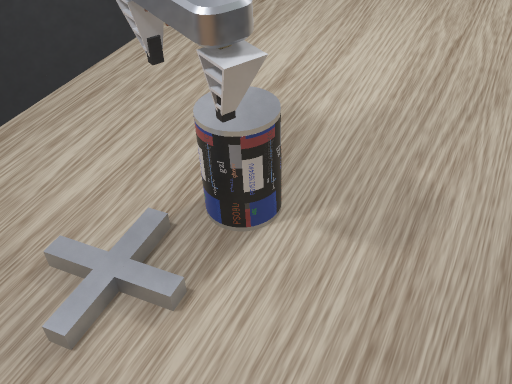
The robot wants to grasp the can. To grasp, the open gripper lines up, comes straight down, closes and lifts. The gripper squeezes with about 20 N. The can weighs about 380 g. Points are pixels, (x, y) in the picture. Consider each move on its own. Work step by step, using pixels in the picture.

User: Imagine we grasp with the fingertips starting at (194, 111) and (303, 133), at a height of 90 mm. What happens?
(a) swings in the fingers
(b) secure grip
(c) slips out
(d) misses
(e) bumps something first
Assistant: Way in: clear.
The fingers overlap it by 20 mm from their tips.
Width at the pads: 72 mm
Once gripped, the pads press on it about 10° from head-on.
Weight: about 380 g
Center of mass: (240, 159), 10 mm horizontally from the middle of where it's gripped
The pads can hold that.
Answer: b

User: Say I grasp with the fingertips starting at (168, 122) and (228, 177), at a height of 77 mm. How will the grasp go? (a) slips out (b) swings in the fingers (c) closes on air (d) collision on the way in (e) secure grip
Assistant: Way in: clear.
The fingers overlap it by 33 mm from their tips.
They meet a corner or a slope.
That's too steep for friction to hold.
Answer: a

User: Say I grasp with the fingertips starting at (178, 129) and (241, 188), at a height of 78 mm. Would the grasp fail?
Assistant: Way in: clear.
The fingers overlap it by 32 mm from their tips.
They meet a corner or a slope.
That's too steep for friction to hold.
Answer: Yes.

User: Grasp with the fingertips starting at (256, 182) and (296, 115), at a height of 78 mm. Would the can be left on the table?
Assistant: Way in: clear.
The fingers overlap it by 32 mm from their tips.
They meet a corner or a slope.
That's too steep for friction to hold.
Answer: Yes.

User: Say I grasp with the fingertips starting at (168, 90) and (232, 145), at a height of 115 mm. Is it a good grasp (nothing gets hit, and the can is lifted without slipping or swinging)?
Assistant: Way in: clear.
Between the pads: nothing. They close 5 mm short of it.
Answer: No

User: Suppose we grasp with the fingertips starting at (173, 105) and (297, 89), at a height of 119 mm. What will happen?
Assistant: Way in: clear.
Between the pads: nothing. They close 9 mm short of it.
Answer: The fingers miss it, and close on air.
